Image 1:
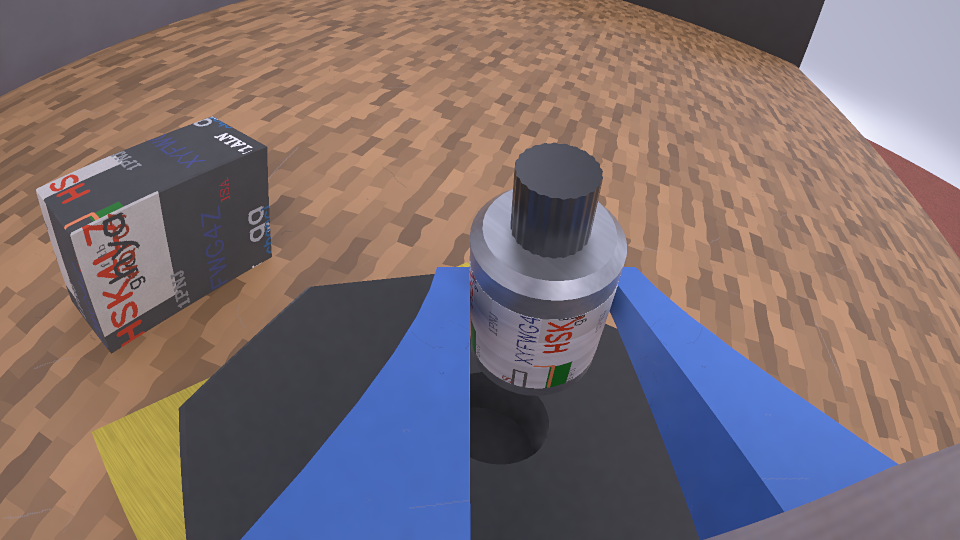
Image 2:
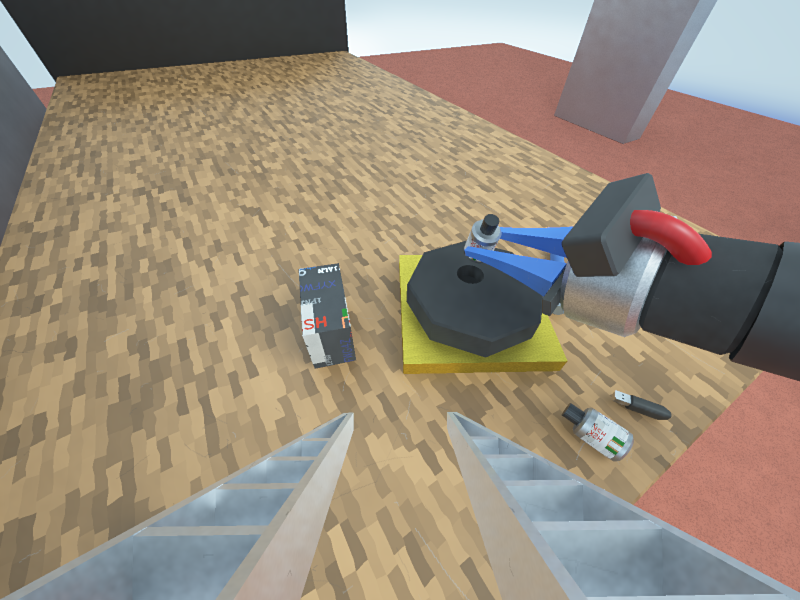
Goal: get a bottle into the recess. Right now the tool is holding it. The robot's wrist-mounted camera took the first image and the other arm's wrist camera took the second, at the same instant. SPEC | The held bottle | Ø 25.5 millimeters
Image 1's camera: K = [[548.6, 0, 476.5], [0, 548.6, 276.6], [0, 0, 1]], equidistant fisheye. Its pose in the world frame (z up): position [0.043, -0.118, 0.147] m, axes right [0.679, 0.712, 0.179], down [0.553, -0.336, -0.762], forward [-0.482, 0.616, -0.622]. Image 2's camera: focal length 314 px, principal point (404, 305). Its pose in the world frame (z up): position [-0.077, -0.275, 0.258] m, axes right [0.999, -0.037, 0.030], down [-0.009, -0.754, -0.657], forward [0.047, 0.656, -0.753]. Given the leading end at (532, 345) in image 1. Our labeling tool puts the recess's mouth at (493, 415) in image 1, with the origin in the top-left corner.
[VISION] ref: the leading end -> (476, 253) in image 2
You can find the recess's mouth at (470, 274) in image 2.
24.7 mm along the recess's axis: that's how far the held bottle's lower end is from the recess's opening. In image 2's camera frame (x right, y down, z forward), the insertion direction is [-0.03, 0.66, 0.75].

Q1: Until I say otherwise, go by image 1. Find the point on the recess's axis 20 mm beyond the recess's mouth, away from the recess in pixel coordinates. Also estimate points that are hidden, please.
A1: (512, 360)
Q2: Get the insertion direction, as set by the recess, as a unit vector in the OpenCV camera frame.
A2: [-0.18, 0.76, 0.62]
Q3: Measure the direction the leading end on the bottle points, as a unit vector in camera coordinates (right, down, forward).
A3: [-0.01, 0.64, 0.77]
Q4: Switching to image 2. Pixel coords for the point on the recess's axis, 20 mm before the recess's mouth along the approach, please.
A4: (474, 258)
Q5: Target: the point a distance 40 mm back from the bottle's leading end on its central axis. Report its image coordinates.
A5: (489, 224)
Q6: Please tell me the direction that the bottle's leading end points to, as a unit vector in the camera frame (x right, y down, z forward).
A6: [-0.06, 0.44, 0.90]
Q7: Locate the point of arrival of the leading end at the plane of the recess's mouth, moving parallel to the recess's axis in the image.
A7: (471, 272)
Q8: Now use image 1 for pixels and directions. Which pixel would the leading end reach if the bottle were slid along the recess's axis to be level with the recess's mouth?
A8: (506, 415)
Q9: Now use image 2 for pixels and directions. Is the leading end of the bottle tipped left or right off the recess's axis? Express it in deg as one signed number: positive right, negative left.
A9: -6.3
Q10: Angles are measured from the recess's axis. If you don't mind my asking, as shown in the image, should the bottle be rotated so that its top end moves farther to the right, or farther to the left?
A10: Its top end should move 6.3° farther to the left.
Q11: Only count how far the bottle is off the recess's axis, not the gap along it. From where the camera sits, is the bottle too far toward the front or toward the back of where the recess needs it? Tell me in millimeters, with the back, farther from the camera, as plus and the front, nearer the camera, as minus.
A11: +3 mm
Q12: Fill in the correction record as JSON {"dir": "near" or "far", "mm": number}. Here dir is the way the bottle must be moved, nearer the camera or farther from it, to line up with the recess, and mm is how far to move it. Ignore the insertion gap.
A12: {"dir": "near", "mm": 3}
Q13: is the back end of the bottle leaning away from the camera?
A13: no
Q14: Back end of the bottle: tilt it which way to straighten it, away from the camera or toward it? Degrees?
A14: Away from the camera, 13.6°
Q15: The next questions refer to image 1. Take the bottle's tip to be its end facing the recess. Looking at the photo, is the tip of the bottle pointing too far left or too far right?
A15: It's pointing too far right.
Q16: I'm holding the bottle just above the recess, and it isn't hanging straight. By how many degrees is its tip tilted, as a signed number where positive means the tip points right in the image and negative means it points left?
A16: 5.9°
